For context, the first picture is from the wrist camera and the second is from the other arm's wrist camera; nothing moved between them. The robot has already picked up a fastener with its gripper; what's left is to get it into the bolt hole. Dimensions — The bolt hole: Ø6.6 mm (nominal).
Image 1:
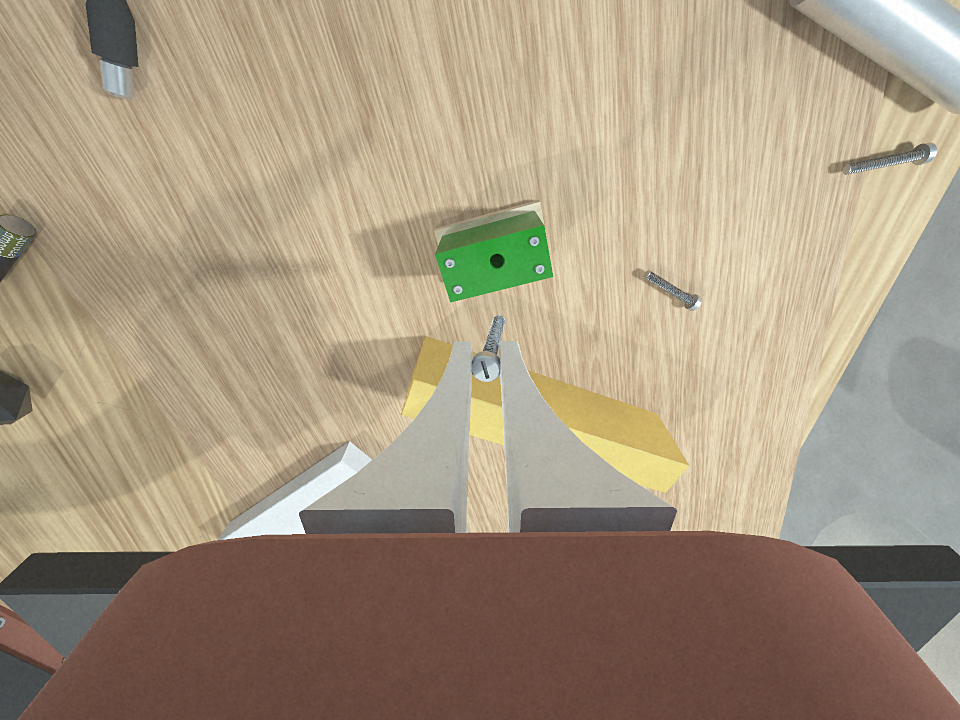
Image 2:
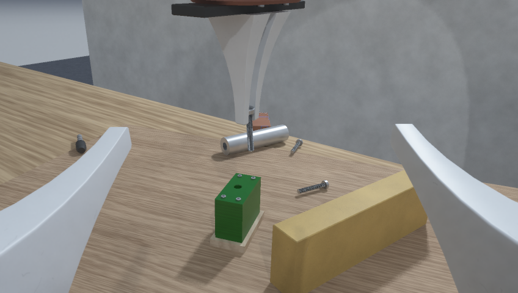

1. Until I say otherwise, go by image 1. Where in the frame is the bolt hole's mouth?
[496, 261]
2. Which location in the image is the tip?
[499, 320]
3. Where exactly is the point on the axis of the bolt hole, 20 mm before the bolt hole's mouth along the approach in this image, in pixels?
[498, 275]
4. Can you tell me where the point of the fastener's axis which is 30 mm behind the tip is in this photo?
[488, 358]
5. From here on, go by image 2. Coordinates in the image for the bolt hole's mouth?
[237, 186]
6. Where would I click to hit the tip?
[250, 150]
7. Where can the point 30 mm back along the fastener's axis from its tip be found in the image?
[248, 116]
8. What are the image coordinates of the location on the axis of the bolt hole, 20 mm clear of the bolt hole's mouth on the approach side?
[237, 165]
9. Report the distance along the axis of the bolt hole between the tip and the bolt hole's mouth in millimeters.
37 mm
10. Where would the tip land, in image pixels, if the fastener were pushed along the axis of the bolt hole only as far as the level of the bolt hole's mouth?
[250, 190]
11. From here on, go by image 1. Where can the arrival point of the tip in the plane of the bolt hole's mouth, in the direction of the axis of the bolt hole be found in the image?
[496, 288]
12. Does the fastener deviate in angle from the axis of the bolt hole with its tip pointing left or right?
Right
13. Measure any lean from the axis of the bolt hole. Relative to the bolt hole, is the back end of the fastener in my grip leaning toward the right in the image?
No
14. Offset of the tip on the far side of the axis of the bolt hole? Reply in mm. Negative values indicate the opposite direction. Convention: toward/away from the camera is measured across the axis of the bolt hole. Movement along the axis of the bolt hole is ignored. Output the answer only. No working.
+12
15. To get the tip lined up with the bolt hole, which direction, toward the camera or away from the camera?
Toward
